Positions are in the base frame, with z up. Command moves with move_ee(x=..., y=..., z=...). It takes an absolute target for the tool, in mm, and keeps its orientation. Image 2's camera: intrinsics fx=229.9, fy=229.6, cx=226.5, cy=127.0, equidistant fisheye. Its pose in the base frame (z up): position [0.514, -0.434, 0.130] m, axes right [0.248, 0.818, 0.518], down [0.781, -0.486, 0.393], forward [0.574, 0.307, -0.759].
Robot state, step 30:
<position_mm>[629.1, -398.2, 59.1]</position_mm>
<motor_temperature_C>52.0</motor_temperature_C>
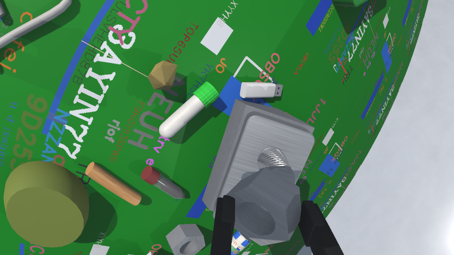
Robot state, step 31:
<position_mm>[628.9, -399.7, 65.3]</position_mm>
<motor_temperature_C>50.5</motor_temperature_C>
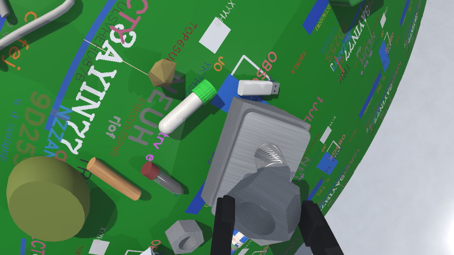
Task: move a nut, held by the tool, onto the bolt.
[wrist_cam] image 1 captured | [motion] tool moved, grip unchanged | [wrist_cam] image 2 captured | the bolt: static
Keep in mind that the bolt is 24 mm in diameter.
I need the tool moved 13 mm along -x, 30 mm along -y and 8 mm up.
move_ee(x=615.9, y=-429.7, z=73.3)

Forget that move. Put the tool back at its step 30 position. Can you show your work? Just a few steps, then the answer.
Now at [628.9, -399.7, 65.3]
Move by [0.2, 1.5, -6.2]
x: 628.9 + 0.2 = 629.1
y: -399.7 + 1.5 = -398.2
z: 65.3 - 6.2 = 59.1
So: move_ee(x=629.1, y=-398.2, z=59.1)

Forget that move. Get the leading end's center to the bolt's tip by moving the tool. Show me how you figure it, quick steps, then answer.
Now at [628.9, -399.7, 65.3]
Move by [8.1, 16.4, -16.3]
x: 628.9 + 8.1 = 637.0
y: -399.7 + 16.4 = -383.3
z: 65.3 - 16.3 = 49.0
So: move_ee(x=637.0, y=-383.3, z=49.0)
